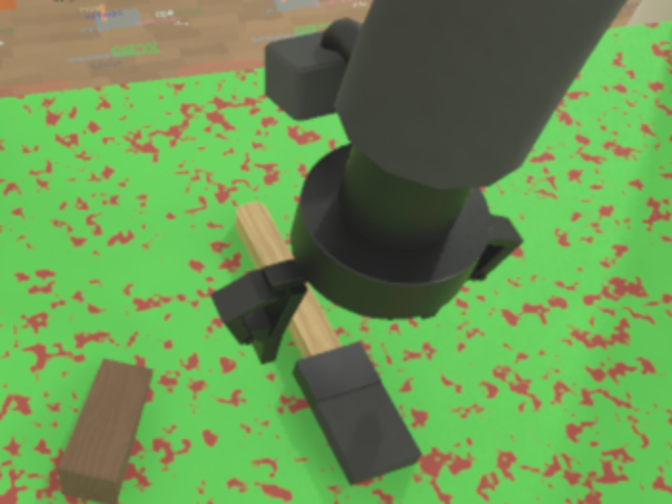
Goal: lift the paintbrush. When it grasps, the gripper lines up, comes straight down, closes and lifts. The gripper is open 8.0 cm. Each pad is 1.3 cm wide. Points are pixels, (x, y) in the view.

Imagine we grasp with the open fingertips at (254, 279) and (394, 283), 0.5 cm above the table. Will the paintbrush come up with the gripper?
Yes
